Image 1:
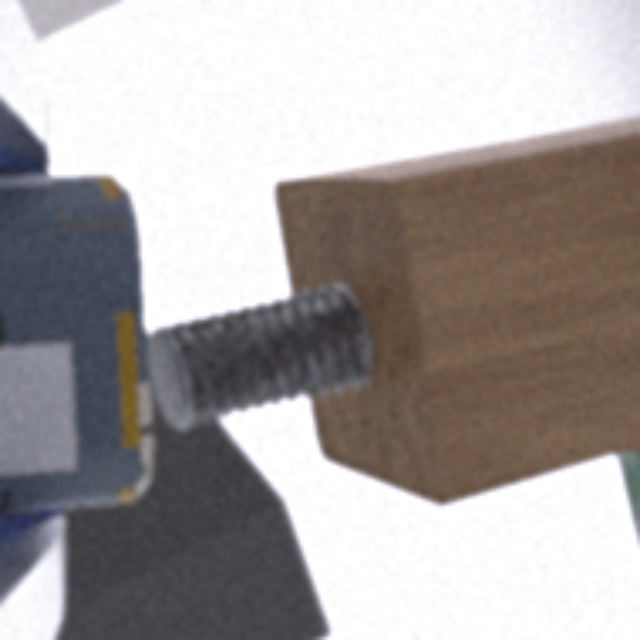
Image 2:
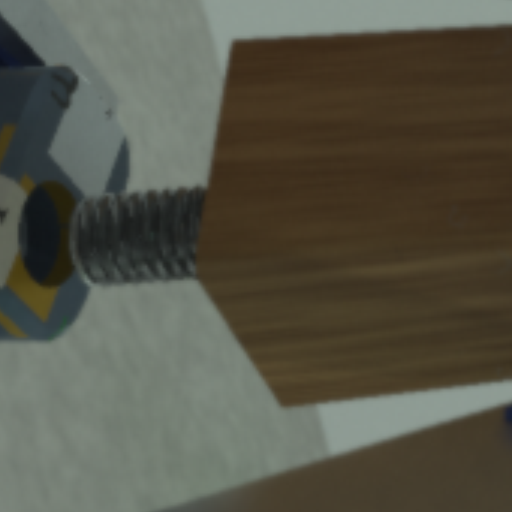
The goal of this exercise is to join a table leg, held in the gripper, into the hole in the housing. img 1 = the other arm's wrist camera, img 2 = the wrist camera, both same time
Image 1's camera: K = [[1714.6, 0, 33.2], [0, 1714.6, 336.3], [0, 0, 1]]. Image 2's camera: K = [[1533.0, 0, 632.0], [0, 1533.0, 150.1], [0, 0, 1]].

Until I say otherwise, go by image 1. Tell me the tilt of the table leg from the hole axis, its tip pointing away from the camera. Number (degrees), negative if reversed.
-4
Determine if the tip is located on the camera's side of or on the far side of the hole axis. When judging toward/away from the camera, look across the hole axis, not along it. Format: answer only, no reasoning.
Far side
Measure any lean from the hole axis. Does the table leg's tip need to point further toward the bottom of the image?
No
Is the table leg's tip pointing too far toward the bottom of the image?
Yes
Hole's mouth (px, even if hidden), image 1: [131, 383]
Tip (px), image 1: [165, 378]
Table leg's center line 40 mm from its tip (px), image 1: [562, 284]
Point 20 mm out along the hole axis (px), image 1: [348, 366]
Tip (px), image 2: [88, 241]
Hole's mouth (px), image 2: [51, 234]
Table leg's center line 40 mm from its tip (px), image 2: [466, 208]
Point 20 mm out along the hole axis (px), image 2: [226, 230]
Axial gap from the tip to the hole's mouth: 3.4 mm
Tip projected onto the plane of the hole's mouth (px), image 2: [59, 242]
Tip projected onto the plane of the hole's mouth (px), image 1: [127, 380]
